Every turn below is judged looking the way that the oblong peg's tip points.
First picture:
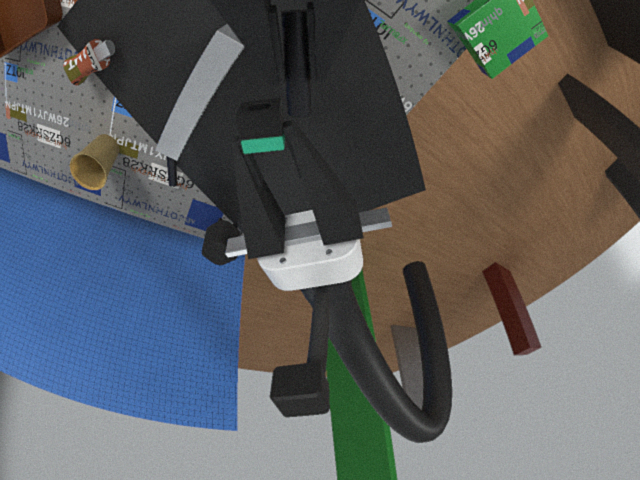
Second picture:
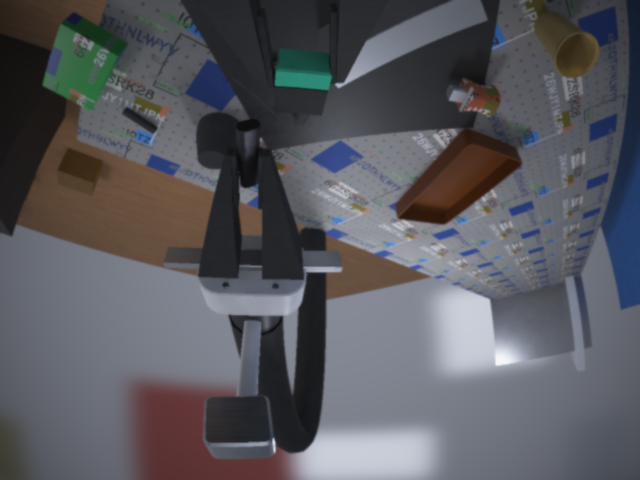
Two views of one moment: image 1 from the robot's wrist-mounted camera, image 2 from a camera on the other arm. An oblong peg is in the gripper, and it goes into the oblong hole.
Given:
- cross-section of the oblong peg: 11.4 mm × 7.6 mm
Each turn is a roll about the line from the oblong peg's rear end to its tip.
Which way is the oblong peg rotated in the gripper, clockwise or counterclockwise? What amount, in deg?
Clockwise, 22°
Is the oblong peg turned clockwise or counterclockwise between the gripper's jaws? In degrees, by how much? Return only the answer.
Clockwise, 22°
